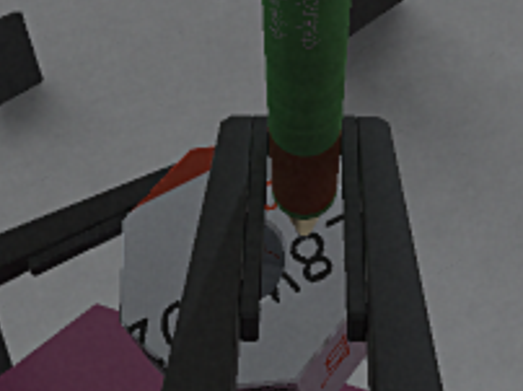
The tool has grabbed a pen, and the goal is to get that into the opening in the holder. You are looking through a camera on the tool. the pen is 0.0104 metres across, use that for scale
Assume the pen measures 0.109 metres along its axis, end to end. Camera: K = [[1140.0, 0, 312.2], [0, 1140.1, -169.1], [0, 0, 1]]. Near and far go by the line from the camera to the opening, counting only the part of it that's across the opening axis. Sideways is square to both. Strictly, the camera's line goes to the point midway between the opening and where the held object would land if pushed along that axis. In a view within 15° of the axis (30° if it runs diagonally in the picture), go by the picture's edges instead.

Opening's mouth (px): (242, 259)
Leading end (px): (303, 238)
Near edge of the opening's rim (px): (255, 300)
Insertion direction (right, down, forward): [0.09, 0.62, 0.78]
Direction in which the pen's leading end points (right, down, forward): [-0.01, 0.62, 0.78]
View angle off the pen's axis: 19°
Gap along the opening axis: 0.0080 m
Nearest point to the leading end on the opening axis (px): (236, 244)
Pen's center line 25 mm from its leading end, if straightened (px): (289, 183)
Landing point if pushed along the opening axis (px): (308, 253)
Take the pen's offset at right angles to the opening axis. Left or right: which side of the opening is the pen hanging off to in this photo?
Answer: right
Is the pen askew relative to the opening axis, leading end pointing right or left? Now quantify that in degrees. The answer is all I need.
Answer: 5° left
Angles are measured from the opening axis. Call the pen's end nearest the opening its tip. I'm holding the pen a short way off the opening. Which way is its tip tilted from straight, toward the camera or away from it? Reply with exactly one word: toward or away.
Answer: away
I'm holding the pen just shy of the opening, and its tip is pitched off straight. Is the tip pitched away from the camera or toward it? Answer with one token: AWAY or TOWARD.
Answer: AWAY
